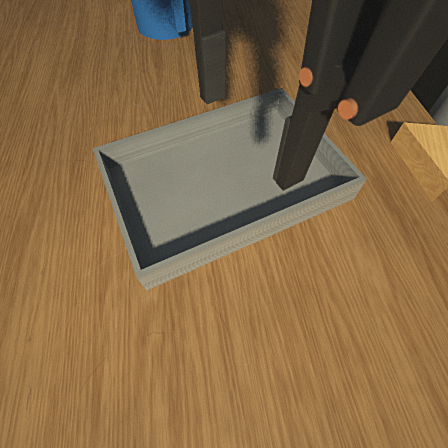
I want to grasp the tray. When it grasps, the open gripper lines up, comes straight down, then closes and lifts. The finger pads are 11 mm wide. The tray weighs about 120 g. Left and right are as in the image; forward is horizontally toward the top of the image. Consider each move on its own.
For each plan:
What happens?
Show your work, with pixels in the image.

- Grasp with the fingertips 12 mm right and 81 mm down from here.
Open fingertips: (234, 194) and (279, 252)
Their height above the table: 30 mm
Way in: clear.
Between the pads: nothing. They close 3 mm short of it.
Answer: The fingers miss it, and close on air.

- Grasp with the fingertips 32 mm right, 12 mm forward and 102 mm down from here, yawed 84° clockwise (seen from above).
Open fingertips: (251, 241) and (304, 205)
Their height above the table: 9 mm
Way in: a finger hits the tray at (251, 228).
Answer: A finger hits the tray on the way in.

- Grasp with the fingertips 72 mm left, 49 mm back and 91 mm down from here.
Open fingertips: (116, 259) and (149, 331)
Their height above the table: 20 mm
Way in: clear.
Between the pads: nothing. They close 2 mm to the side of it.
Answer: The fingers miss it, and close on air.

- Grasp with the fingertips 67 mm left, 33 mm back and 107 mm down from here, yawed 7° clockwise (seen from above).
Open fingertips: (137, 247) and (159, 314)
Their height above the table: 4 mm
Way in: a finger hits the tray at (127, 233).
Answer: A finger hits the tray on the way in.
